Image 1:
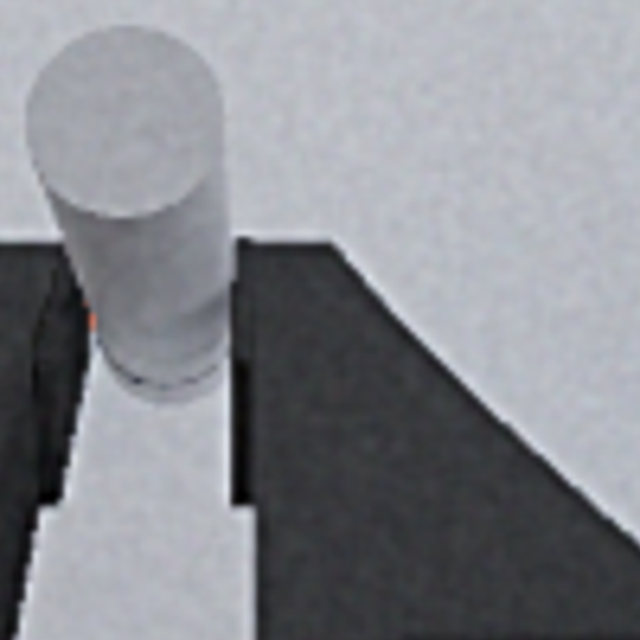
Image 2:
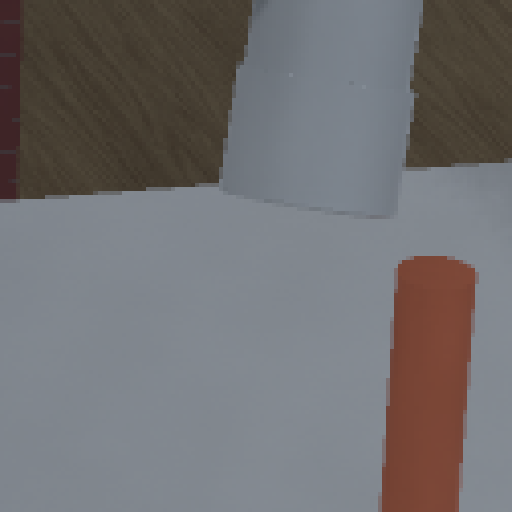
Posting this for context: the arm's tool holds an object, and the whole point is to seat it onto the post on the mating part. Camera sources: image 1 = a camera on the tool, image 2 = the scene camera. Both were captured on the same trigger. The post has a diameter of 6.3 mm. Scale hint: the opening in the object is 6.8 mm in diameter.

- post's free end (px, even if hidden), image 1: (138, 246)
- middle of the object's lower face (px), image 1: (171, 336)
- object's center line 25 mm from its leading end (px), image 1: (158, 276)
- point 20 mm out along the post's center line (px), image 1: (203, 183)
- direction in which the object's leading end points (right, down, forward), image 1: [0.00, 0.35, 0.94]
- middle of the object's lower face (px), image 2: (307, 205)
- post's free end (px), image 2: (436, 272)
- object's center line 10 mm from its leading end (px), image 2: (327, 76)
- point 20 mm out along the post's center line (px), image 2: (454, 30)
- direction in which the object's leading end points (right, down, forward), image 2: [-0.16, 0.97, 0.20]
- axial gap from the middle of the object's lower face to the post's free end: 0.0040 m
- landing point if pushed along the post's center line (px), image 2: (304, 252)
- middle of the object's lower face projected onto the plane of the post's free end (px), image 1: (158, 346)
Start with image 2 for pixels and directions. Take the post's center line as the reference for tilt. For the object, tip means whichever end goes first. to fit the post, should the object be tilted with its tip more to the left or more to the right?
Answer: right
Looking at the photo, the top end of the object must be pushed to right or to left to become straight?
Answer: left
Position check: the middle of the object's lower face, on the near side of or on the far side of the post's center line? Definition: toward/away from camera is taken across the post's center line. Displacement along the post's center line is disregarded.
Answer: far side
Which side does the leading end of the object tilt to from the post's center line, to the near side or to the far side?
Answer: near side
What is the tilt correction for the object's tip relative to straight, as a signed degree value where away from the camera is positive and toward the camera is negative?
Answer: +21°
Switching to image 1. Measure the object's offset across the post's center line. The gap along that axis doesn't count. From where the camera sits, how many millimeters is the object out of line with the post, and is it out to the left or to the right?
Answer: 2.4 mm, to the right
